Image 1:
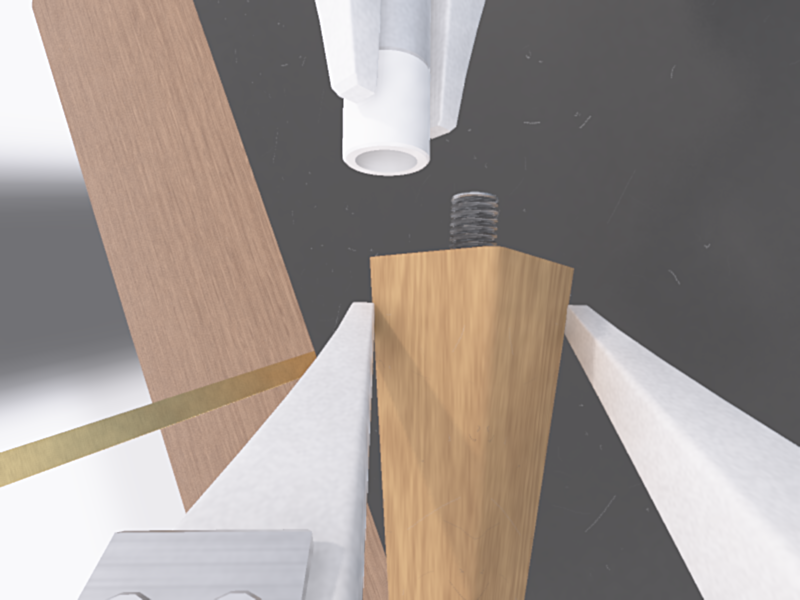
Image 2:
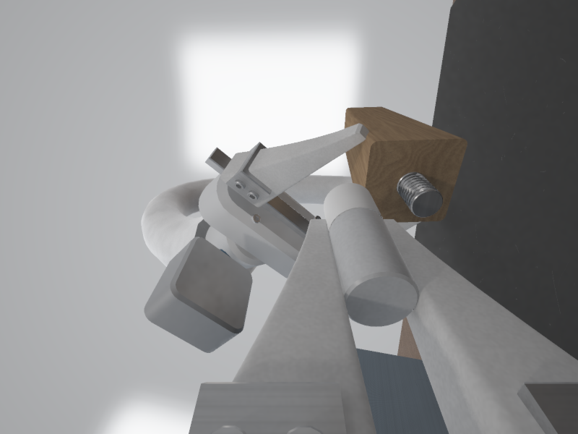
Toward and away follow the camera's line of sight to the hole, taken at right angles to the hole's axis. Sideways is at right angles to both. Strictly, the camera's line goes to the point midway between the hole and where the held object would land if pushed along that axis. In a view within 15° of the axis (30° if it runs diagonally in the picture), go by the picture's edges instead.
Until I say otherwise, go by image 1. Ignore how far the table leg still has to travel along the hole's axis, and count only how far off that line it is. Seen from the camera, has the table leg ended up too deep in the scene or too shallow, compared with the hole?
Too deep
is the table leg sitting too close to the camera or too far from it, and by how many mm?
too far from the camera, 18.1 mm
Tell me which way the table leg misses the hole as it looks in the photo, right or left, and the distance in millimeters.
Right, 16.5 millimeters
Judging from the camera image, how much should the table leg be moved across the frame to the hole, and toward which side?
16.5 mm toward the left
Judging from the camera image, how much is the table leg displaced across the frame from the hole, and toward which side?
16.5 mm toward the right
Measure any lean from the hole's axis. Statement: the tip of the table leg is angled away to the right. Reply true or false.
true
